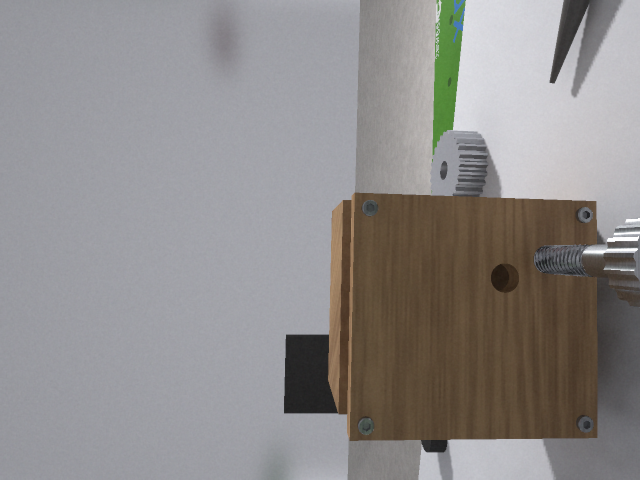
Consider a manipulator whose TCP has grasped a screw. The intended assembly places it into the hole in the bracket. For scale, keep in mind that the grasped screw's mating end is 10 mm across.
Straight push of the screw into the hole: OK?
No. Swing the screw's rear end 4° toward the viewer, pivoting on its leading end. Shift the screw 7 mm toward the bottom of the picture and 11 mm toward the viewer. Then push it straight in.

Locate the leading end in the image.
(545, 259)

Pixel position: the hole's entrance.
(505, 278)

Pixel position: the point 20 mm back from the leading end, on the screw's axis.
(592, 260)

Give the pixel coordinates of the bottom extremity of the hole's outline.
(504, 292)

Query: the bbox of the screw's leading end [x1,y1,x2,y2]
[532, 245, 557, 273]

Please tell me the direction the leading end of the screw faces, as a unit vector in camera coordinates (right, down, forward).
[-0.15, 0.03, 0.99]

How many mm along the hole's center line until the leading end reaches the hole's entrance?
7 mm

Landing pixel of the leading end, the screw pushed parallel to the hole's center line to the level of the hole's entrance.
(533, 259)
